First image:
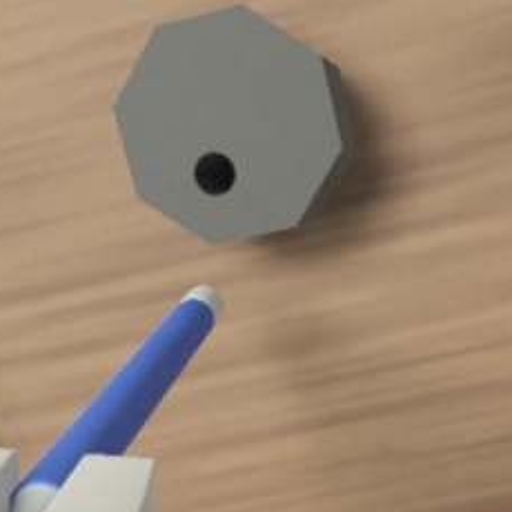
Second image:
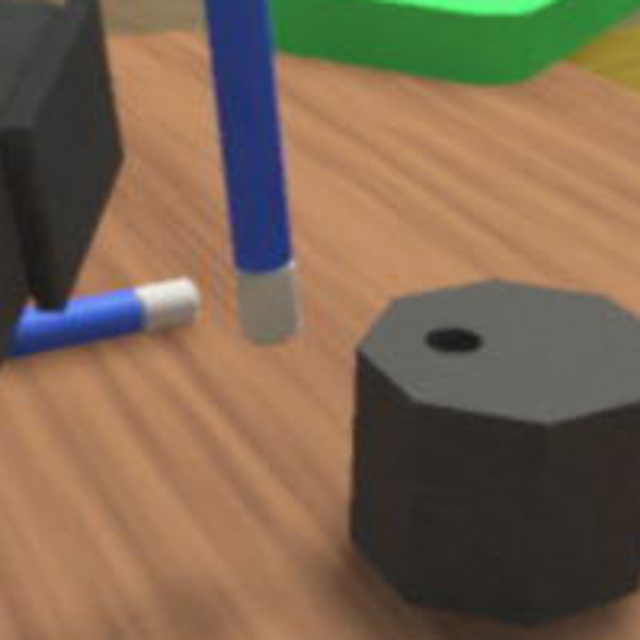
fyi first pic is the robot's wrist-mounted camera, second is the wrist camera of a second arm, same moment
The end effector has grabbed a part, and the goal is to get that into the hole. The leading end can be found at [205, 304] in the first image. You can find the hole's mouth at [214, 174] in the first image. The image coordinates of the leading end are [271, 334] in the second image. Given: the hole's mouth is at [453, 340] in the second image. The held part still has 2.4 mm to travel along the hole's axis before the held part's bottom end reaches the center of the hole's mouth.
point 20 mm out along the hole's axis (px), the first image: [192, 174]
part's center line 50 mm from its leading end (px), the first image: [152, 371]
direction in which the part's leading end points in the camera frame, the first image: [0.05, -0.38, 0.92]
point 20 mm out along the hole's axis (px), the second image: [460, 217]
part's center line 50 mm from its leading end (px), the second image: [236, 9]
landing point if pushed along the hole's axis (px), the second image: [271, 349]
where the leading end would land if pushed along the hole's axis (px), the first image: [207, 303]
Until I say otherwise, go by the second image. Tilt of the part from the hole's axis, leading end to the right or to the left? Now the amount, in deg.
right, 6.2°
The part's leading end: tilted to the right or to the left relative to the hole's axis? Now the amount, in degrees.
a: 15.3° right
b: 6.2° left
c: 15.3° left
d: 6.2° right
d
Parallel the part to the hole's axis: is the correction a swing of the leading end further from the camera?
no
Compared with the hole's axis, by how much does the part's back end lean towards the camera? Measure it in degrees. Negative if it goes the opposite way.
3.7
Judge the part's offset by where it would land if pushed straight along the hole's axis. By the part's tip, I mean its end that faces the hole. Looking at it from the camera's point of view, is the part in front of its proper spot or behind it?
front
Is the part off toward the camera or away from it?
toward
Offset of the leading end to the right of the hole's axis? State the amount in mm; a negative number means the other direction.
-27.2
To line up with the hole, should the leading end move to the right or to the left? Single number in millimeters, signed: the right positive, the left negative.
27.2
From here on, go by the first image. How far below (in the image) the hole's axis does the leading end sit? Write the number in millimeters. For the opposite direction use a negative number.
27.4
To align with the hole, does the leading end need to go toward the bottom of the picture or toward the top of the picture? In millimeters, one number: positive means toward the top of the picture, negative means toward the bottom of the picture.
27.4
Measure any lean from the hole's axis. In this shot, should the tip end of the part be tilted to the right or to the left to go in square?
It should be tilted to the right.
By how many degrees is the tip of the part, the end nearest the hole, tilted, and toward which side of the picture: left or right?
2.1° to the left
